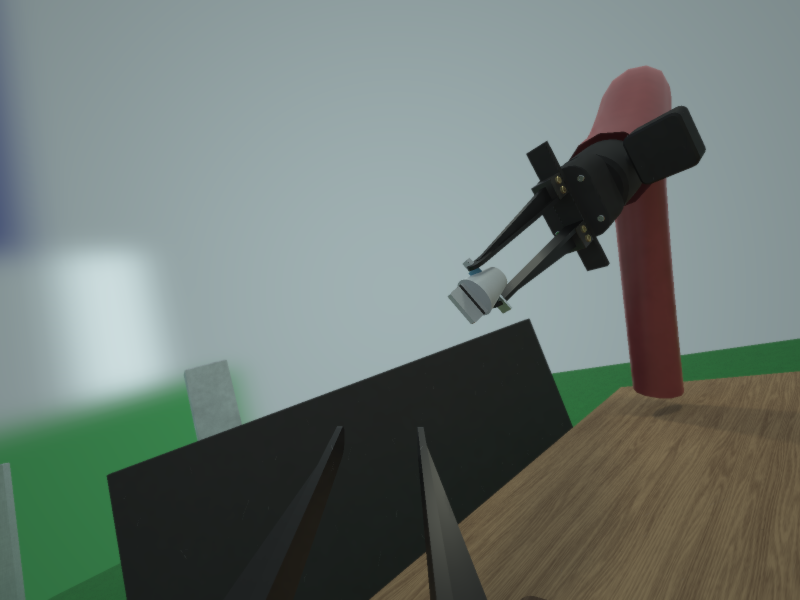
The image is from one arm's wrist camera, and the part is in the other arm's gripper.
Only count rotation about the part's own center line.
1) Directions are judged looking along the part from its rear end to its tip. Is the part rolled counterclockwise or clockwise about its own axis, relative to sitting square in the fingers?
clockwise
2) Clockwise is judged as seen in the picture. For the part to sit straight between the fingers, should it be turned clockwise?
yes
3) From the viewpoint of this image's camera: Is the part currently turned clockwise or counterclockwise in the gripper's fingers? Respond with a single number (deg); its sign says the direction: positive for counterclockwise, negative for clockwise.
16
